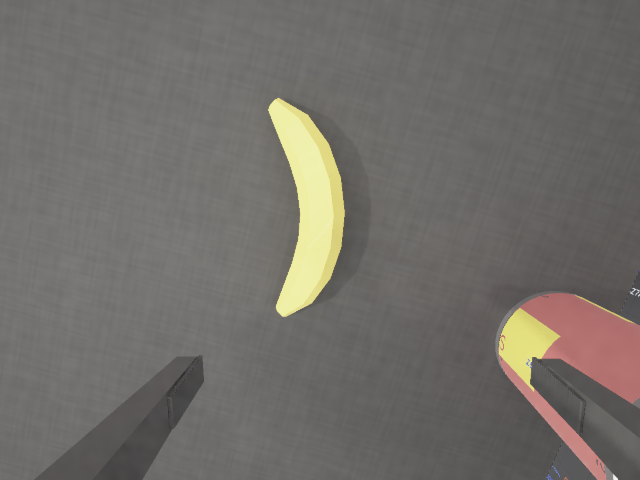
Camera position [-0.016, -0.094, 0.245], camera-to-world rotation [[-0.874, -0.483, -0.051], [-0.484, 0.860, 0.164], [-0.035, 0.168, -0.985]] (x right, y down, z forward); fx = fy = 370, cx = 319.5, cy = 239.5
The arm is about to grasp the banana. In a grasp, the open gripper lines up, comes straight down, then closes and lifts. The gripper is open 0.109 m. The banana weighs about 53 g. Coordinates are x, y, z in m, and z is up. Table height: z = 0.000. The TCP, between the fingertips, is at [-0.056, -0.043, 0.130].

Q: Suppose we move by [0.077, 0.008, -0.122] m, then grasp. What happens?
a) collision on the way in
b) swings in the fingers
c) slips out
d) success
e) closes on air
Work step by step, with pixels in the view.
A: Open fingertips: [158, 228] and [324, 227]
Their height above the table: 0.008 m
Way in: a finger hits the banana at [325, 223].
Answer: a
